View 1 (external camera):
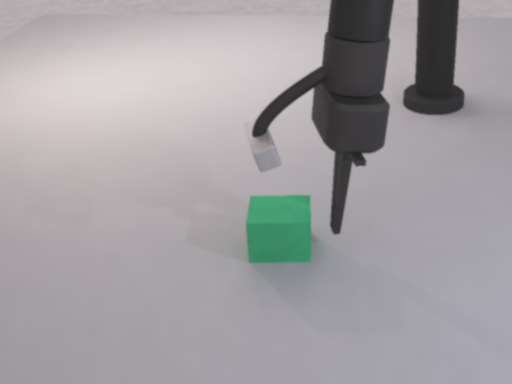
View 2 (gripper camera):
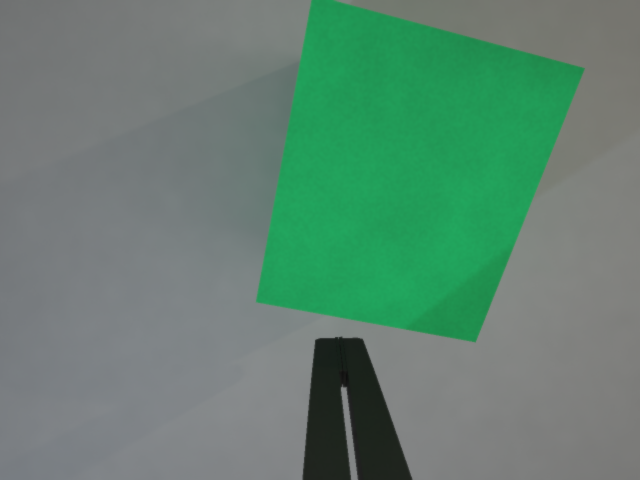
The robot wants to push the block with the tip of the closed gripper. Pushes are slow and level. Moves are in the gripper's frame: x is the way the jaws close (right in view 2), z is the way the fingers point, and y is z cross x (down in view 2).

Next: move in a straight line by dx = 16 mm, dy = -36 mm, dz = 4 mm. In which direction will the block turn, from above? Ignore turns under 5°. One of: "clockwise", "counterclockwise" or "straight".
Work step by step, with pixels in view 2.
The push goes from [338, 344] to [389, 245].
In view 2, it goes mostly up.
The center of mass is at [383, 181].
The push's line passes right of the center of mass.
Pushing up, right of the center of mass, turns it counterclockwise.
Answer: counterclockwise
